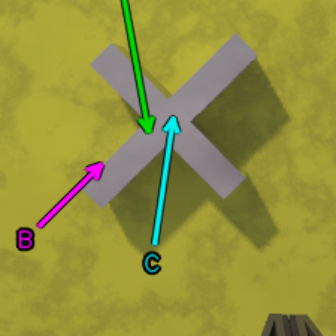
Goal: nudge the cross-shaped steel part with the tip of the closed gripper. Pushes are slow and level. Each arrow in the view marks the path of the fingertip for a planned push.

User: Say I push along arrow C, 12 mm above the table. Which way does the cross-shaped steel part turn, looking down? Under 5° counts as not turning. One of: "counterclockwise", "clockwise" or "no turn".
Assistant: no turn
